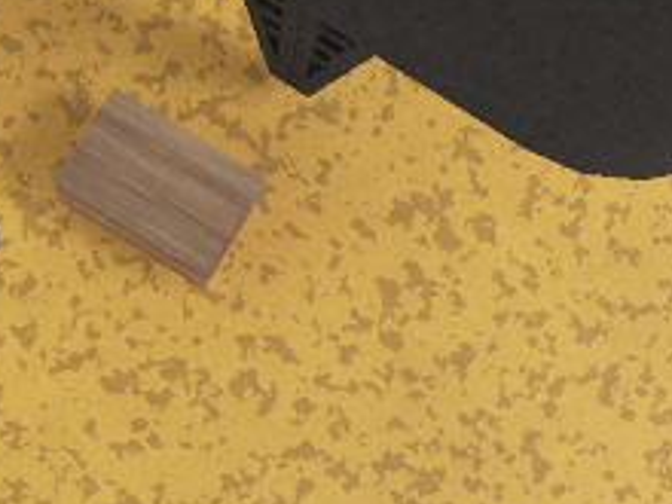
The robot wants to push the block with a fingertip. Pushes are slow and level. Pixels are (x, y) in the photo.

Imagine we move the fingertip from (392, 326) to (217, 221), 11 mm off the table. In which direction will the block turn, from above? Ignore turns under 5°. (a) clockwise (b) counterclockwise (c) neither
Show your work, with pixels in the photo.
In the photo, it goes mostly left.
The center of mass is at (159, 189).
The push's line passes through the center of mass.
Pushing left, through the center of mass, slides it with almost no turn.
Answer: c
